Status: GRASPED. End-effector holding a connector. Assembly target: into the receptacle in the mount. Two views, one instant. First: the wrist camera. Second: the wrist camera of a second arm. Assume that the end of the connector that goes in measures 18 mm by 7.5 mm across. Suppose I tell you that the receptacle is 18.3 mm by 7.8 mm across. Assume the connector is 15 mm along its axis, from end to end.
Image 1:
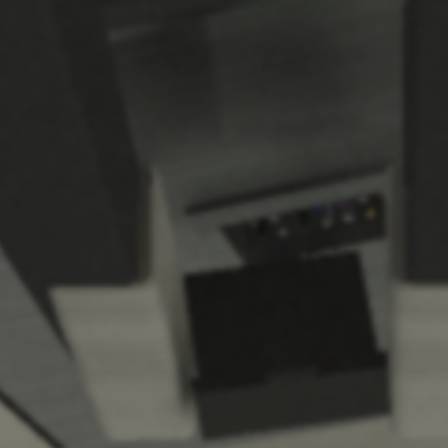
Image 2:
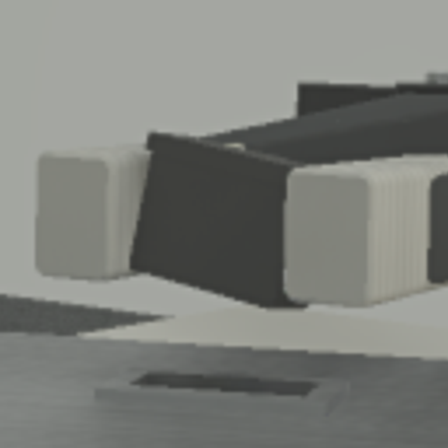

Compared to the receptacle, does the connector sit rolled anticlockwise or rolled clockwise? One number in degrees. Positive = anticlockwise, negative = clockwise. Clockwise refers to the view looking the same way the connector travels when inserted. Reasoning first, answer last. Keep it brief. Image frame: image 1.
Across its leading end, its midline runs from (186, 296) to (359, 272)
Matched to the receptacle, that would run from (194, 313) to (354, 254)
So it's rolled about 18° clockwise
Answer: -18
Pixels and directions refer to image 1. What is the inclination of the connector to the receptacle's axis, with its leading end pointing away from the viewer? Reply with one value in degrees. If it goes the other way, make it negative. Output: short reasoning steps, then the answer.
If it were straight, the connector would be seen about 57° from end-on
It's seen about 51° from end-on
Its tail end leans 57 - 51 = 6° toward the viewer, so its leading end points away from the viewer
Answer: 6
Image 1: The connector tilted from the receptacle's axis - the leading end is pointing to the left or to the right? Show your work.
Leading end at (273, 284)
10 mm back along its center line: (287, 365)
If it were straight, that would be at (273, 372)
The difference has a component of 14.1 px to the right
At about 9.94 px/mm, that's 14.1 / 9.94 = 1.4 mm
Its tail end leans asin(1.4 / 10) = 8° that way, so its leading end points to the left
Answer: Left
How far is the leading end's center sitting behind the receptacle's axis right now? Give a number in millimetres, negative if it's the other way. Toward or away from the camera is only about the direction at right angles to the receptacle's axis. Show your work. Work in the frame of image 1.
Image 1: leading end at (273, 284), receptacle at (311, 231)
Image 2: leading end at (217, 289), receptacle at (225, 383)
Let g be the gap along the axis, d the offset away from image 1's camera, and s the offset to the right in image 1
s ≈ -4.0 mm
In image 1 it looks 5.1 mm out along the axis: 0.82 g + 0.57 d + 0.01 s = 5.1
In image 2 it looks 9.7 mm out along the axis: 0.98 g - 0.15 d - 0.11 s = 9.7
Solving: g = 8.9 mm, d = -3.7 mm
Answer: -3.7
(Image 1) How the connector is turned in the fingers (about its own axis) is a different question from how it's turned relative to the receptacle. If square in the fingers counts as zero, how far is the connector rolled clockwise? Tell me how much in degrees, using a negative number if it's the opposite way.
0
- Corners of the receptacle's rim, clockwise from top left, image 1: (217, 226), (381, 191), (404, 235), (246, 268)
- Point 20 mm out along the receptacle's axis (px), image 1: (313, 401)
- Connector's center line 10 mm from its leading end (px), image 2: (237, 195)
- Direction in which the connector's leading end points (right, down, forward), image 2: [-0.21, 0.98, 0.03]
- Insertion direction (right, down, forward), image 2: [-0.04, 1.00, 0.04]
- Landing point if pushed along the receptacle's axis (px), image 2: (214, 374)
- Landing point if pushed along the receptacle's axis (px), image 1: (273, 207)
